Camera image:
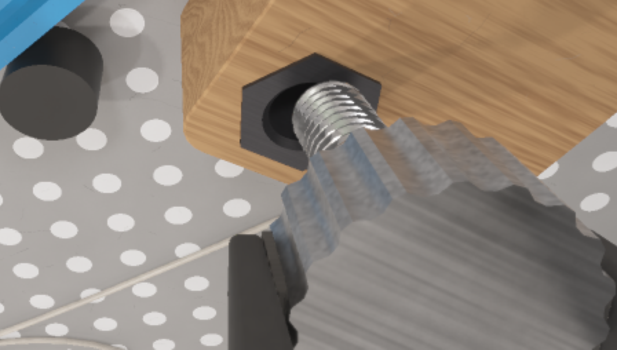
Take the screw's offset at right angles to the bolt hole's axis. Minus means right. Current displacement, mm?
-5.4 mm
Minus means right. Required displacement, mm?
5.4 mm
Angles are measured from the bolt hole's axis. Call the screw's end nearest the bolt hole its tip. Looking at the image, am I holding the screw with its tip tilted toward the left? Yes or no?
Yes
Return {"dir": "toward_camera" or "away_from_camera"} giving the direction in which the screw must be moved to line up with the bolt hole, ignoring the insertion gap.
{"dir": "away_from_camera"}
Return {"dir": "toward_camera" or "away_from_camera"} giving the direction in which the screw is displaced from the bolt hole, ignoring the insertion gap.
{"dir": "toward_camera"}
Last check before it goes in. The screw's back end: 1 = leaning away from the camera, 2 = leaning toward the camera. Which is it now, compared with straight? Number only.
2
